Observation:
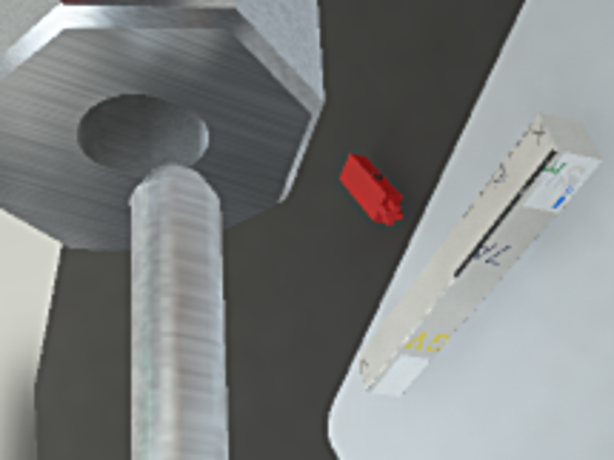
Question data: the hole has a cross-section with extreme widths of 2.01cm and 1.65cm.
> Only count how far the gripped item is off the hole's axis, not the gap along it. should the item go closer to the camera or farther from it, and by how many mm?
farther from the camera, 4 mm
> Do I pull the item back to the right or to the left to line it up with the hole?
left
